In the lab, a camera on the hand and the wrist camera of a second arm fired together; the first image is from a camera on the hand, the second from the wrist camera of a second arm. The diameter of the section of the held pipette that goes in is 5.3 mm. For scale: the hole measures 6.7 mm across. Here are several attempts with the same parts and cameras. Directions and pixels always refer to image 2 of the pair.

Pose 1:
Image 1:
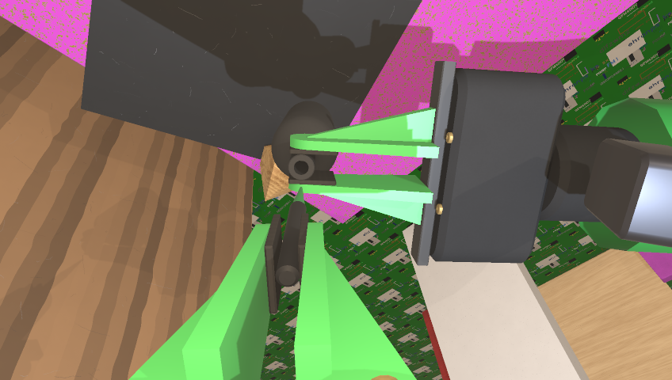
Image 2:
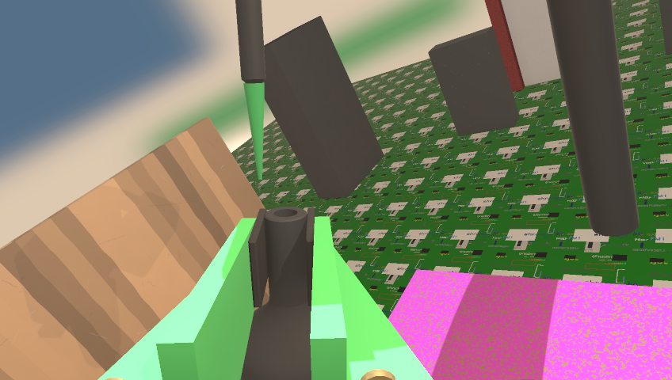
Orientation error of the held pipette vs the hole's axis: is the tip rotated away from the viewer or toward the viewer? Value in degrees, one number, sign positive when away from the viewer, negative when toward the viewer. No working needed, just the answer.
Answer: 0
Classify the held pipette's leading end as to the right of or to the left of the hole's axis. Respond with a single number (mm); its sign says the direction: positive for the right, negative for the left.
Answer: -6.4
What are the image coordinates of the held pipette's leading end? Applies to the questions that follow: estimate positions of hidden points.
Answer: (260, 179)
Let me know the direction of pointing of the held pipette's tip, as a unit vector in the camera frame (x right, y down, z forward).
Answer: [0.02, 0.96, 0.28]

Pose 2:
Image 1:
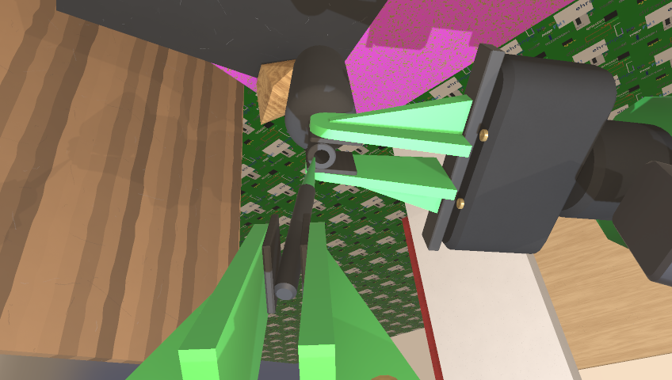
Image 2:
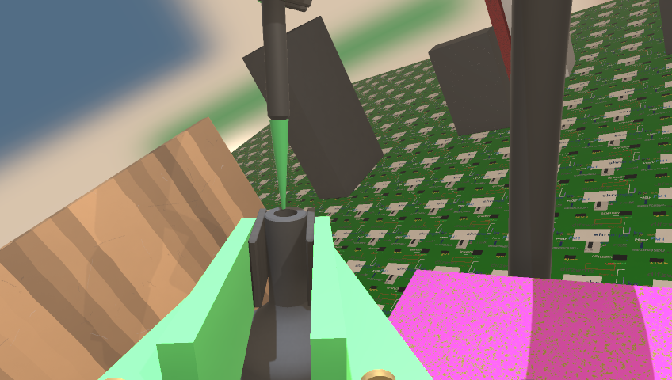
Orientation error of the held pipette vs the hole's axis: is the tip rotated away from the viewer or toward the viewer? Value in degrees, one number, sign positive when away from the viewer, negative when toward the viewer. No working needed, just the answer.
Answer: -5
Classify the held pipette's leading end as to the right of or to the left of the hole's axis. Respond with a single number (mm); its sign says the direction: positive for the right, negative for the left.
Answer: -0.5
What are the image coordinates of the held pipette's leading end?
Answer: (283, 208)
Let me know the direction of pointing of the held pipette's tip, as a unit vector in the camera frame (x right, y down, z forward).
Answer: [0.03, 0.98, 0.19]

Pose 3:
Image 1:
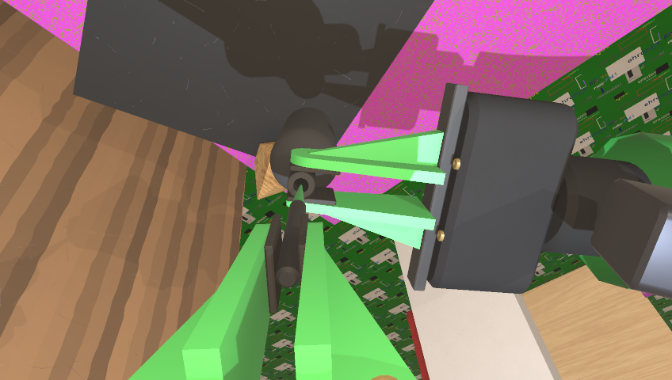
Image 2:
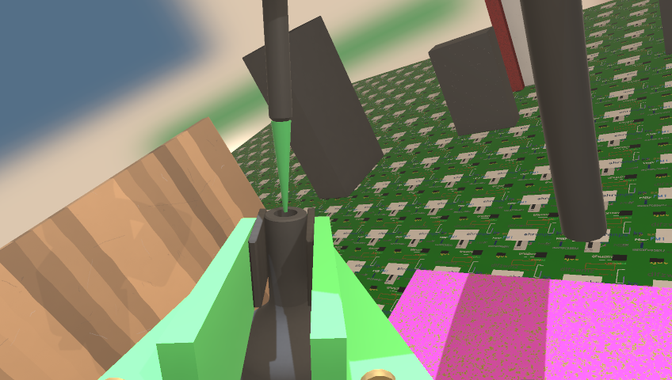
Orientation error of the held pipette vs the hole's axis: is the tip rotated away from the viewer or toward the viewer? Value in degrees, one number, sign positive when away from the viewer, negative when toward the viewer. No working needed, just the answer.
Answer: 0
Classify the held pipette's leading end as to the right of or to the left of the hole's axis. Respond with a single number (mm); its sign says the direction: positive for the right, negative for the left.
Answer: 0.0
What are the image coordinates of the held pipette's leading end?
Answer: (285, 211)
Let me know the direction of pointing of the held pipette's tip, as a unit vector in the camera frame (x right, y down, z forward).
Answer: [0.02, 0.96, 0.28]
